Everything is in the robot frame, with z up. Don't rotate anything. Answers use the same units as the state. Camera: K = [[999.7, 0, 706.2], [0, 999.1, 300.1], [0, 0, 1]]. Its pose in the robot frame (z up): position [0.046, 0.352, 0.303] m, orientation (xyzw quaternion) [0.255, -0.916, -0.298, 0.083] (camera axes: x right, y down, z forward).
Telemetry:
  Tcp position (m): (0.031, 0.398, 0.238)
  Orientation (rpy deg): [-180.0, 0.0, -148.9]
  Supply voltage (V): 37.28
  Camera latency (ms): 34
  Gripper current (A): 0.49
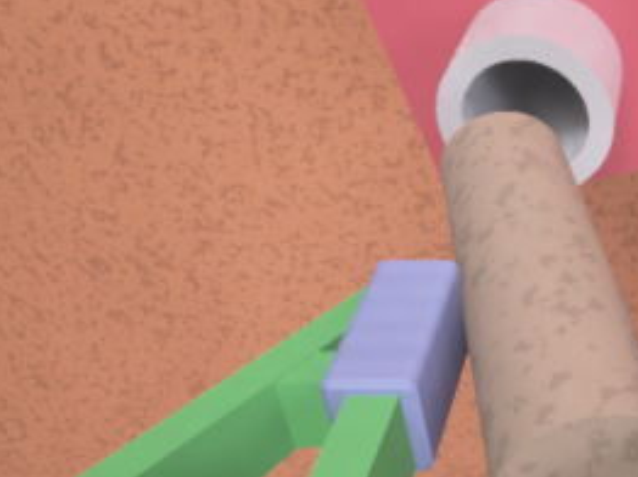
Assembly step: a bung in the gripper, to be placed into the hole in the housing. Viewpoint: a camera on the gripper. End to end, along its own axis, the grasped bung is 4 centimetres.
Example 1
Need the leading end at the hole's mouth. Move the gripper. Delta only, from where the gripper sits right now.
(-0.001, 0.000, -0.011)

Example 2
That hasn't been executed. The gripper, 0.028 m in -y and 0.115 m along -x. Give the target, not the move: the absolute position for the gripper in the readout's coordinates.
(-0.084, 0.370, 0.238)

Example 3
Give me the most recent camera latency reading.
34 ms
